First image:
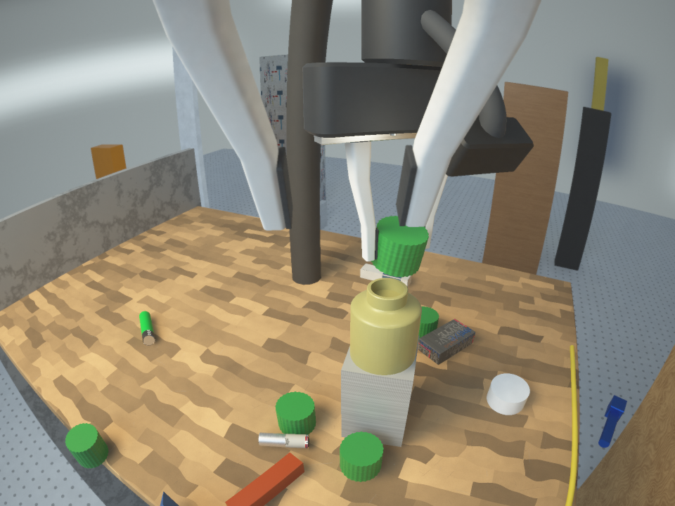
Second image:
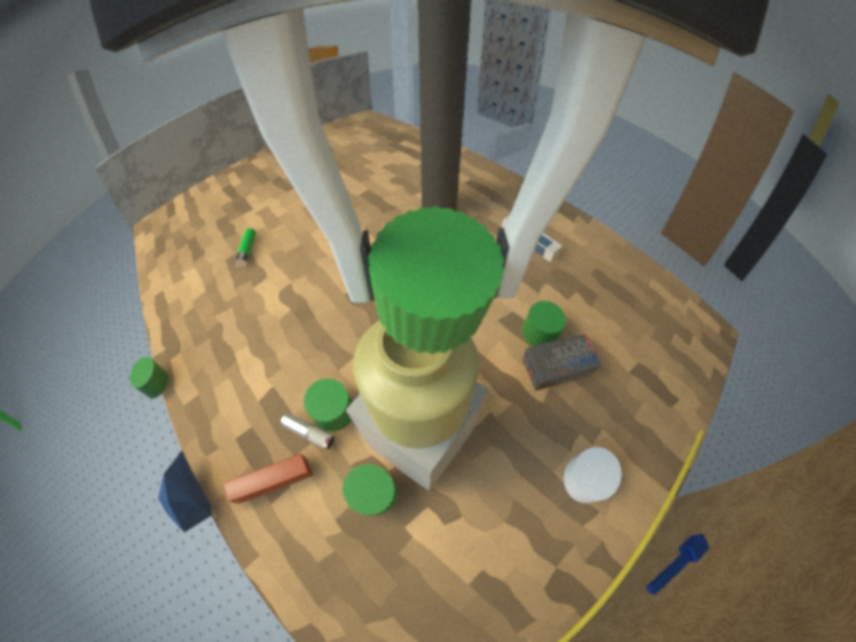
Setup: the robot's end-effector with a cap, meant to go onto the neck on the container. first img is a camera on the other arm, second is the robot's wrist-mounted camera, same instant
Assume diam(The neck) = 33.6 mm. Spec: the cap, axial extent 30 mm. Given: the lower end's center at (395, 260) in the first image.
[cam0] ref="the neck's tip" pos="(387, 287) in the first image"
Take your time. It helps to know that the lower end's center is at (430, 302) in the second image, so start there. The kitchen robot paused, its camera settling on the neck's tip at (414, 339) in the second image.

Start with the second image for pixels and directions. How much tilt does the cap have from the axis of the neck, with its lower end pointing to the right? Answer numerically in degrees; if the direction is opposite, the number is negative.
-3
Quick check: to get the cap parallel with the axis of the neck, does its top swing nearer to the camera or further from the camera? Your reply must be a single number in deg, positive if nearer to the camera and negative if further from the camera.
-11
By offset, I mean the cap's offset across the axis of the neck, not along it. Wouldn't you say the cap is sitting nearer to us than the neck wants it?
No
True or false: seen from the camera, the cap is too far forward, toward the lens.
False
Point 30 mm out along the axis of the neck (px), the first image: (389, 255)
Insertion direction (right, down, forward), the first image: [0.00, 0.89, 0.45]
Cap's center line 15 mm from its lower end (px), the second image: (433, 281)
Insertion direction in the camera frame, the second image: [0.00, 0.57, 0.82]
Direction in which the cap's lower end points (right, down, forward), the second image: [-0.06, 0.40, 0.91]
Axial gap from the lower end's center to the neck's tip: 22.5 mm
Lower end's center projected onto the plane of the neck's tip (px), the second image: (430, 335)
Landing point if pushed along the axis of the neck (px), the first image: (393, 284)
